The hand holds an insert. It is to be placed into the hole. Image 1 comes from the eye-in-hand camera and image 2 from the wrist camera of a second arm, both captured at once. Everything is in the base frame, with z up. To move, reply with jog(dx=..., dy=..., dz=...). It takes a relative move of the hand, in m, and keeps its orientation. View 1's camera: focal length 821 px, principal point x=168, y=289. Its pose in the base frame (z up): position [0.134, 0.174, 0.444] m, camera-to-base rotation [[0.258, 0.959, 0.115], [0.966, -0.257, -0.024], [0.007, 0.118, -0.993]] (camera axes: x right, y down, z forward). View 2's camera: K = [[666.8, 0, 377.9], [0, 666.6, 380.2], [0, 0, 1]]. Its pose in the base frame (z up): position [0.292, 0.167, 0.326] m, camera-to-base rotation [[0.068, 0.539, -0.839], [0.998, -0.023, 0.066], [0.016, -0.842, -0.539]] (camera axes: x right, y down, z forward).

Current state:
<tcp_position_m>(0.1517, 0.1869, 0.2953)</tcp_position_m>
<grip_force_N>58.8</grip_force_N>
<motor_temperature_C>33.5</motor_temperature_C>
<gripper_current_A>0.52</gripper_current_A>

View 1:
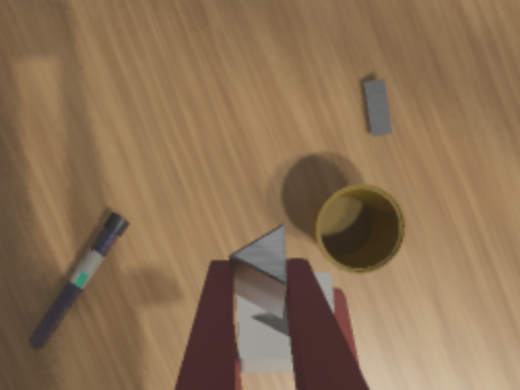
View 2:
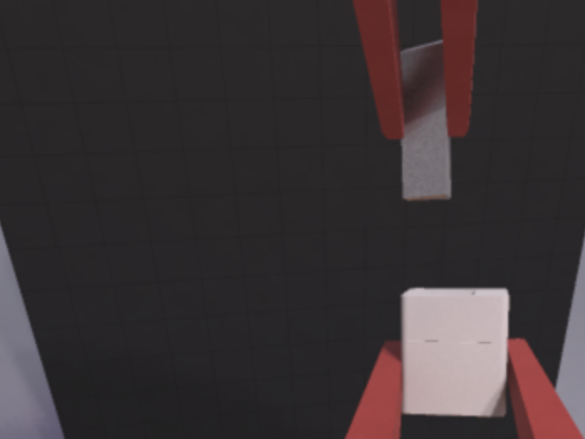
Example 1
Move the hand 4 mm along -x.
jog(dx=-0.0040, dy=0.0000, dz=0.0000)
